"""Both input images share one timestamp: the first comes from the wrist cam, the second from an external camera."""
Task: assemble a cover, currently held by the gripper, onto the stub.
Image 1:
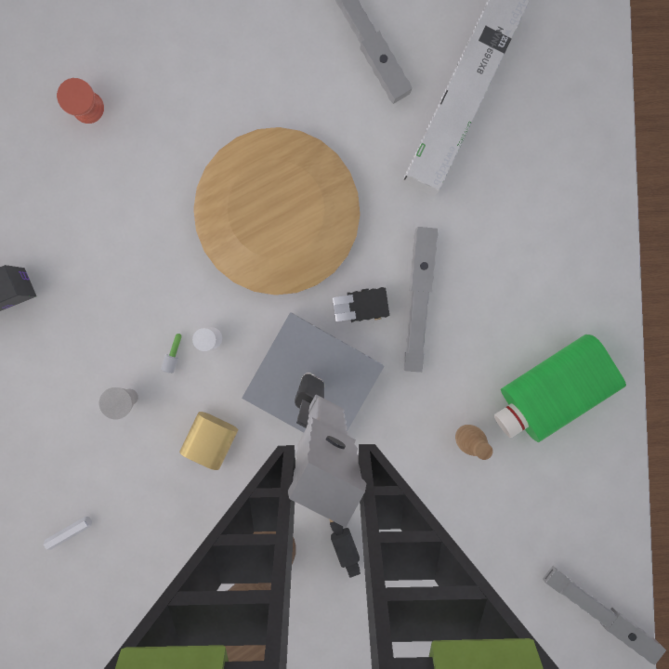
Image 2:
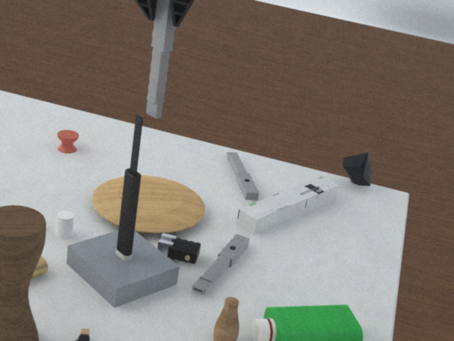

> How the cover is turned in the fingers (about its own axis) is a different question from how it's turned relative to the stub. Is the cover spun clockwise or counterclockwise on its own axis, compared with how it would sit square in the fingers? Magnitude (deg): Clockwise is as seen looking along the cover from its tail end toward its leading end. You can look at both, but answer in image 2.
Clockwise, 28 deg

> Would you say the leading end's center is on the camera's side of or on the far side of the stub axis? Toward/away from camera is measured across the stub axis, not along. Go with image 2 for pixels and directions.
Far side

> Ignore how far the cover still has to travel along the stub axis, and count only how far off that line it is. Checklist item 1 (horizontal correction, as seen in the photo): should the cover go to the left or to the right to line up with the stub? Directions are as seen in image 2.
Left

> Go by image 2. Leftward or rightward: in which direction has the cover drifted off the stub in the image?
Rightward

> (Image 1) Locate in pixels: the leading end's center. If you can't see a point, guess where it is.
x=326, y=407

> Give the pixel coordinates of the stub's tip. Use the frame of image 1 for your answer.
x=305, y=426

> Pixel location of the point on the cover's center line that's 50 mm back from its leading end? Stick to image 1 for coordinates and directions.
x=326, y=437

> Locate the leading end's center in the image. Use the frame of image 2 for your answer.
x=153, y=115

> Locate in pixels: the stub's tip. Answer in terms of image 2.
x=139, y=115

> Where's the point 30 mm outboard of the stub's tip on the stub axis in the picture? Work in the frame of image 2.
x=143, y=80

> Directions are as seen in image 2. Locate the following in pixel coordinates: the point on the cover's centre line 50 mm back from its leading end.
x=160, y=56

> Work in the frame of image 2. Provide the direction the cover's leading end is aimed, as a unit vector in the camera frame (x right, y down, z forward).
[-0.15, 0.88, 0.45]

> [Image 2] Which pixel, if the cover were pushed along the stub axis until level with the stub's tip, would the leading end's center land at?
x=153, y=115

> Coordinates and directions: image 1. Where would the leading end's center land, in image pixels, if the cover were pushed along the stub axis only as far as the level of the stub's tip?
x=326, y=407

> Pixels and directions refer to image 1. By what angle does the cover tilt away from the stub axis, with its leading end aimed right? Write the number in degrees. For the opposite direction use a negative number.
0
